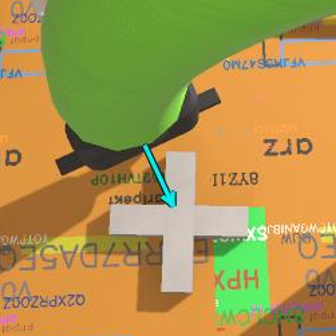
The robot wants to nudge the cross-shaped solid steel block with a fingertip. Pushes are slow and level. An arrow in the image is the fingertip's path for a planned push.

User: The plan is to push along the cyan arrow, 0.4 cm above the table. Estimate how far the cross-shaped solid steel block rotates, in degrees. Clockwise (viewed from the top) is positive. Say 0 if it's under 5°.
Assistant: 11
